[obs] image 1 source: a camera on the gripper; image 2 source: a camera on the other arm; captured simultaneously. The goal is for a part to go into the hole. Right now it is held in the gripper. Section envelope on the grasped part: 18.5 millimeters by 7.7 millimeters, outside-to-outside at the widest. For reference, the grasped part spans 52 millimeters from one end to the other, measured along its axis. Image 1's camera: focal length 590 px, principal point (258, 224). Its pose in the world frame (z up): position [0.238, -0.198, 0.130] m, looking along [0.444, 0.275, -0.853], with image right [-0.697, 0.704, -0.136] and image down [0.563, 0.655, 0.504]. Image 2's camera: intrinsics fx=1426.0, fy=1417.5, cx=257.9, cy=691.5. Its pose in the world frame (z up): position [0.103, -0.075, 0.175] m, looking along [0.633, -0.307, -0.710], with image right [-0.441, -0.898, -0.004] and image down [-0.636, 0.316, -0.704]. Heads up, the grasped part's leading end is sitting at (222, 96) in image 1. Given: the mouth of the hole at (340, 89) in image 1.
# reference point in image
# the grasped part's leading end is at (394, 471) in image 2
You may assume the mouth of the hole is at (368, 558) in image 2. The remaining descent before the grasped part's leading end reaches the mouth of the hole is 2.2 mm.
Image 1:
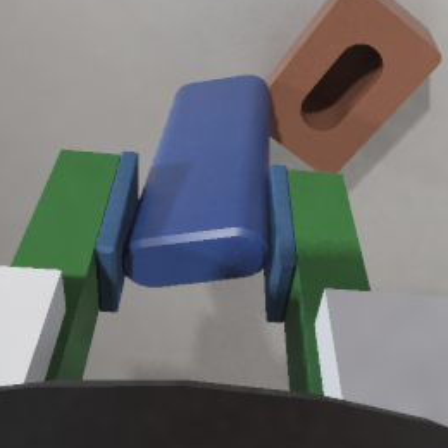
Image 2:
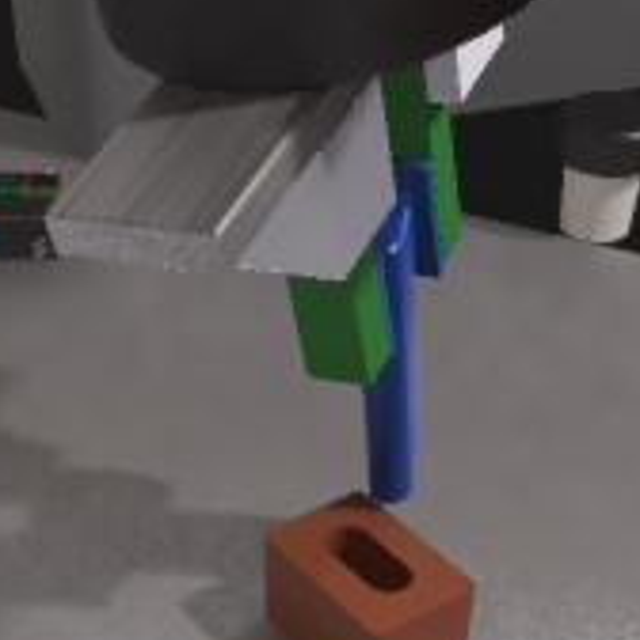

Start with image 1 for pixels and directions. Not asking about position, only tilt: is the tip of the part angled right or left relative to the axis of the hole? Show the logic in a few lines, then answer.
Tip at (222, 96)
50 mm back along its center line: (194, 254)
If it were straight, that would be at (143, 229)
The difference has a component of 55.1 px right
At about 8.26 px/mm, that's 55.1 / 8.26 = 6.7 mm
Its back end leans asin(6.7 / 50) = 8° that way, so its tip points left
Answer: left
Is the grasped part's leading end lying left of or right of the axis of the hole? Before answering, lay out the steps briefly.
Tip at (222, 96), hole at (340, 89)
Gap along the axis ≈ 2.2 mm
Pushed straight in, it lands at (224, 93)
Its miss has a component of 109.4 px left
Scale that way ≈ 5.19 px/mm
Offset = 109.4 / 5.19 = 21.1 mm
Answer: left
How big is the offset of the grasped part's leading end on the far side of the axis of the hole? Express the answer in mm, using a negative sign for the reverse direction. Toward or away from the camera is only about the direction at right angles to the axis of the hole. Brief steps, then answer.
Image 1: tip at (222, 96), hole at (340, 89)
Image 2: tip at (394, 471), hole at (368, 558)
Let g be the gap along the axis, d the offset away from image 1's camera, and s the offset to the right in image 1
s ≈ -21.1 mm
In image 1 it looks 2.0 mm out along the axis: 0.3 g + 0.91 d + 0.29 s = 2.0
In image 2 it looks 15.9 mm out along the axis: 0.77 g + 0.32 d - 0.55 s = 15.9
Solving: g = 2.2 mm, d = 8.2 mm
Answer: 8.2
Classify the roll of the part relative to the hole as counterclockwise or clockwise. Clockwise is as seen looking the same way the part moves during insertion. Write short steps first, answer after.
Across its tip, its midline runs from (179, 103) to (265, 90)
Matched to the hole, that would run from (198, 128) to (247, 62)
So it's rolled about 45° clockwise
Answer: clockwise
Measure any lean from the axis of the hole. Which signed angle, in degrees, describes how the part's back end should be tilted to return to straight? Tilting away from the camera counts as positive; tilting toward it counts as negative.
-2°
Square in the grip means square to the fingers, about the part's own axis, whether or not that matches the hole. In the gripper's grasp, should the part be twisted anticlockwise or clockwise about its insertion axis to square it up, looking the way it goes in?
Clockwise
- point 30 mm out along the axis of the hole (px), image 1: (337, 152)
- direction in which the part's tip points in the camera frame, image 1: [0.02, -0.57, 0.82]
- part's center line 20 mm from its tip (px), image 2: (390, 382)
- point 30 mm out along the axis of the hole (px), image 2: (378, 409)
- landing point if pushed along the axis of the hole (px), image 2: (393, 481)
